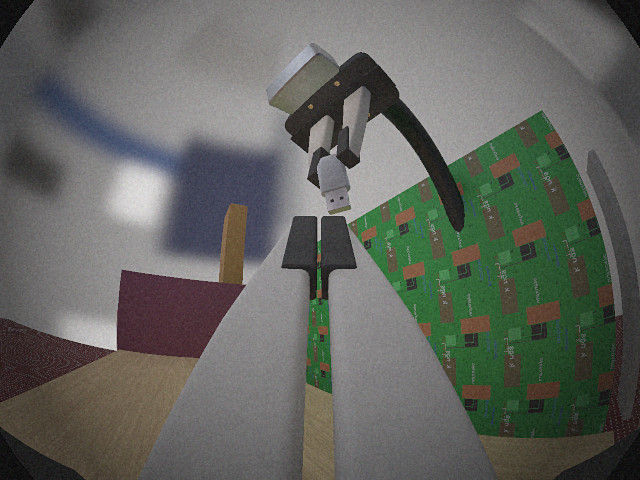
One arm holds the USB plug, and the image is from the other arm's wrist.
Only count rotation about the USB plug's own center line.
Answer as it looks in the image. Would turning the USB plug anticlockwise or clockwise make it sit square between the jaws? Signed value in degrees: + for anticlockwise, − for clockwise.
+27.4
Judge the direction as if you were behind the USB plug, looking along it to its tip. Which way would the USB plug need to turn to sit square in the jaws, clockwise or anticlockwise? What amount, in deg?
27.4° clockwise
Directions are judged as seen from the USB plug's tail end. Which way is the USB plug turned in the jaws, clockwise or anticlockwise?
anticlockwise
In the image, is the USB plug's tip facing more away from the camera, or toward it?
toward
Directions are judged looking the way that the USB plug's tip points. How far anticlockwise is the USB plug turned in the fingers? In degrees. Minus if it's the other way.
+27.4
